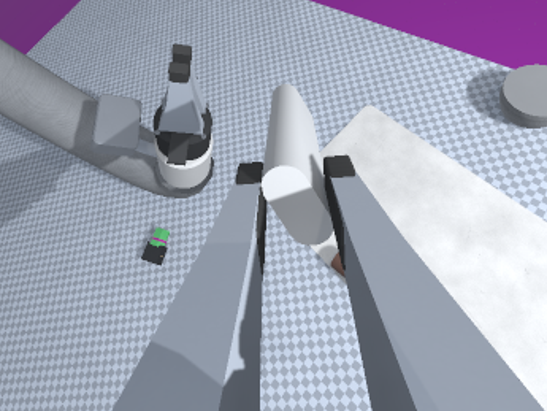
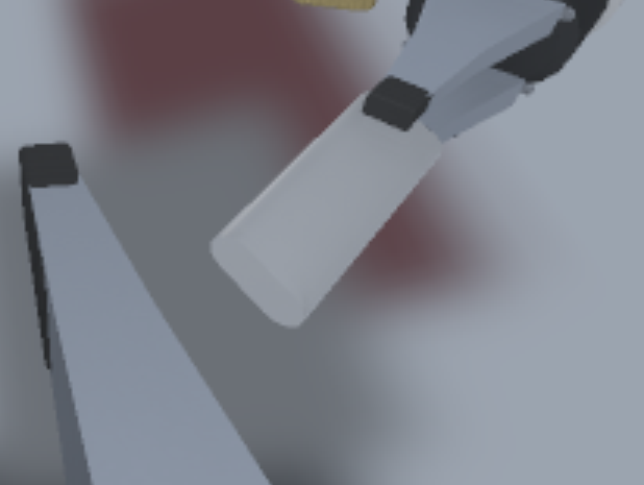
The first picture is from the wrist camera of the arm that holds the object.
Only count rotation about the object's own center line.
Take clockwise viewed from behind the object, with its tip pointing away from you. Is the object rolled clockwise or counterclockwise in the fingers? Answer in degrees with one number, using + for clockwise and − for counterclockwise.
-25
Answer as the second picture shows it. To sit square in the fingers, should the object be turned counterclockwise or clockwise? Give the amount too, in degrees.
25° counterclockwise
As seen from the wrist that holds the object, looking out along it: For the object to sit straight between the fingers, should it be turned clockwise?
Yes
